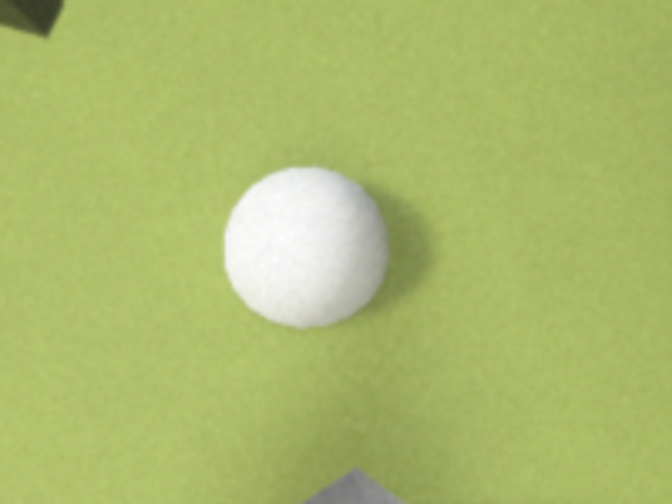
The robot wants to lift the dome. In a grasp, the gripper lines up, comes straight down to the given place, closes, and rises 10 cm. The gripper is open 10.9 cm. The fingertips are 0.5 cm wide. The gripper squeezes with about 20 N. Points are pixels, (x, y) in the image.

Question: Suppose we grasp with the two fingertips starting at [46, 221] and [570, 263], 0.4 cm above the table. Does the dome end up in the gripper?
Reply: Yes
